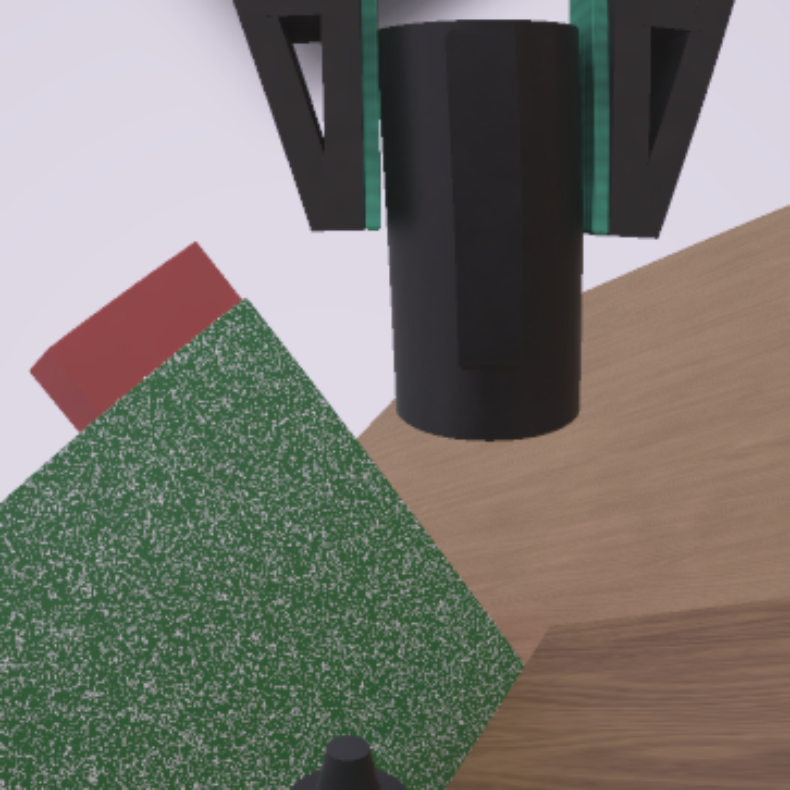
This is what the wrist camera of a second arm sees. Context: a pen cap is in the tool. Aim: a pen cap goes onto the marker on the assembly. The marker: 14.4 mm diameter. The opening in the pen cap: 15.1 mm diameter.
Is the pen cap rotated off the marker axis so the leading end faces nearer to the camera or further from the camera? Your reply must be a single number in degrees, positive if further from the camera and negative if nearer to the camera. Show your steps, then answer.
If it were straight, the pen cap would be seen about 77° from end-on
It's seen about 70° from end-on
Its back end leans 77 - 70 = 7° nearer to the camera, so its leading end points further from the camera
Final answer: 7

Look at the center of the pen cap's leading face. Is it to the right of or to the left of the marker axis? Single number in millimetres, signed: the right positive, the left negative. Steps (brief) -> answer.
Leading end at [487, 408], marker at [347, 747]
Gap along the axis ≈ 29.6 mm
Pushed straight on, it lands at [475, 661]
Its miss has a component of 124.3 px to the right
Scale that way ≈ 9.38 px/mm
Offset = 124.3 / 9.38 = 13.3 mm
Final answer: 13.3

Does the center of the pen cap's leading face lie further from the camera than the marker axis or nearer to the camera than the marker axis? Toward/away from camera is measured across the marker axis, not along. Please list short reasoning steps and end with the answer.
Leading end at [487, 408], marker at [347, 747]
Gap along the axis ≈ 29.6 mm
Pushed straight on, it lands at [475, 661]
Its miss has a component of 89.9 px further from the camera
Scale that way ≈ 4.97 px/mm
Offset = 89.9 / 4.97 = 18.1 mm
Final answer: Further

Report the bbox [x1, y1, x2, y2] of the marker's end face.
[326, 735, 369, 760]

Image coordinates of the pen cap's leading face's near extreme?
[494, 442]

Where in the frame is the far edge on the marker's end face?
[349, 735]

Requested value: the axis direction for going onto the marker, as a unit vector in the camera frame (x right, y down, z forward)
[0.02, 0.93, 0.37]

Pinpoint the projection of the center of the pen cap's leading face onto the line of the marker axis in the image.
[344, 455]
